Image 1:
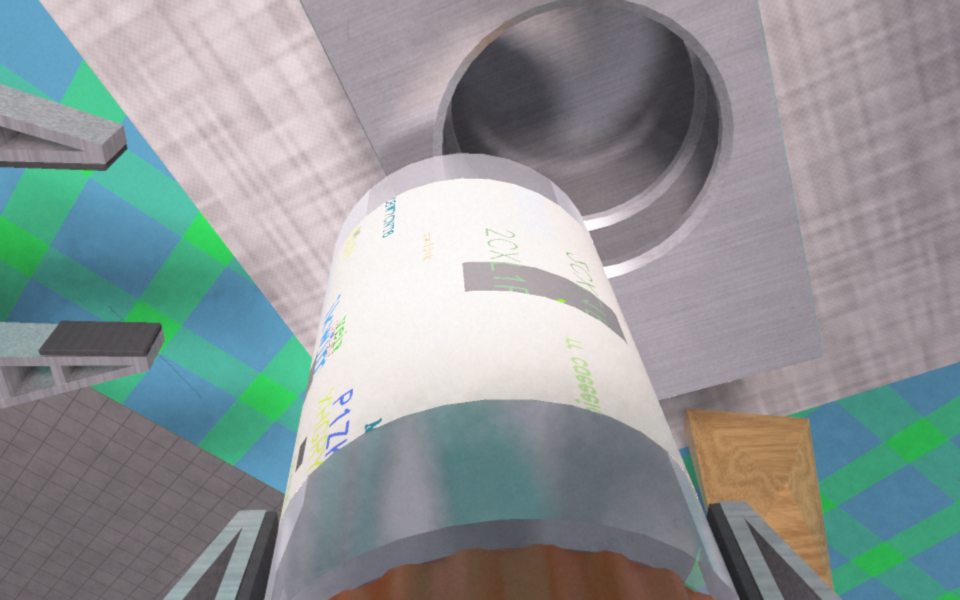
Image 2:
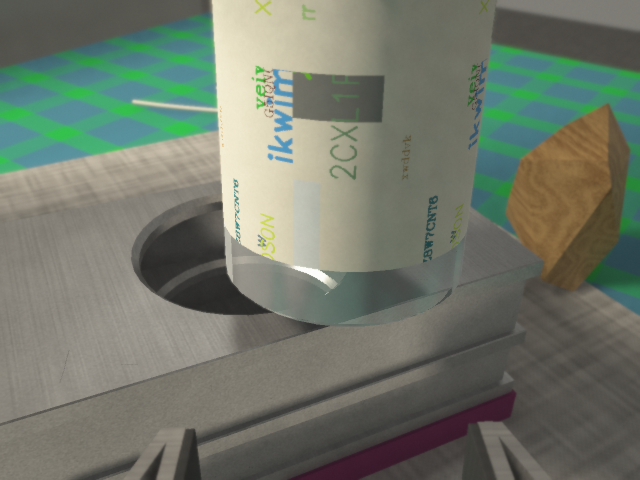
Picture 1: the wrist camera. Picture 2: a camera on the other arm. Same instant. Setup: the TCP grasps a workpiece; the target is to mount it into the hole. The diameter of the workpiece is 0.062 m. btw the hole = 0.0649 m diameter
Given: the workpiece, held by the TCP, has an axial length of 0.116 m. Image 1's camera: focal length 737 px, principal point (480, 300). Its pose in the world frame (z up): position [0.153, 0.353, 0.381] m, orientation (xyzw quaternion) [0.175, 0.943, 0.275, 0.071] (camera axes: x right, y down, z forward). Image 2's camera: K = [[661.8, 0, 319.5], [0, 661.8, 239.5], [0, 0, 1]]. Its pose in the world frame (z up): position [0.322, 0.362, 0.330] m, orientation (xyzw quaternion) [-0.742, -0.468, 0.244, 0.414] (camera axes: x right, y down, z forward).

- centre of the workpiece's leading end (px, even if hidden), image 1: (464, 272)
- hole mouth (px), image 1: (581, 154)
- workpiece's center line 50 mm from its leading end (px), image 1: (477, 411)
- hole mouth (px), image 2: (246, 244)
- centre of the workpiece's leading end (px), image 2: (343, 265)
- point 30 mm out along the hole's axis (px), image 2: (243, 155)
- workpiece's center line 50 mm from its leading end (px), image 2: (350, 78)
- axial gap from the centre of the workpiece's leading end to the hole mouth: 10 mm
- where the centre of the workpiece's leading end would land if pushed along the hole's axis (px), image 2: (341, 294)
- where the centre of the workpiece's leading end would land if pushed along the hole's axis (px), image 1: (466, 252)
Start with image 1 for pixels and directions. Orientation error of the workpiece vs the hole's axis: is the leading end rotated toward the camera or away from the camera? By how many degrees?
toward, 0.3°
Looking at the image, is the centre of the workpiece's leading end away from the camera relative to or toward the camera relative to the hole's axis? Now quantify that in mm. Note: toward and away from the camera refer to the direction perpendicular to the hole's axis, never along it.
away, 25 mm
